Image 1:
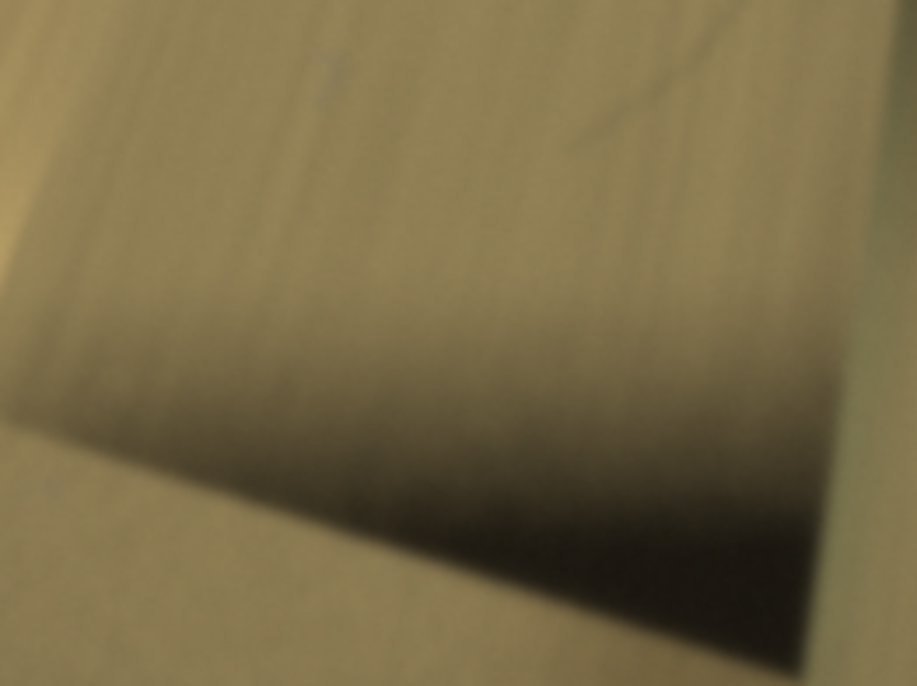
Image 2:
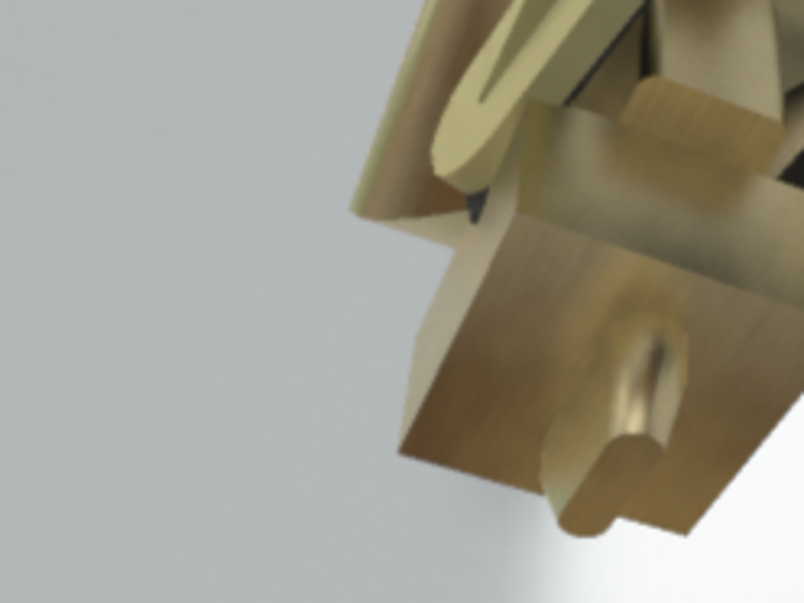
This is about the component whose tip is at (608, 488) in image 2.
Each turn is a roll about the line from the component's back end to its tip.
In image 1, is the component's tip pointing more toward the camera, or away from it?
away

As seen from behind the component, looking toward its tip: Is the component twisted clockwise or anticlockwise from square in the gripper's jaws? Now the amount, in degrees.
clockwise, 16°
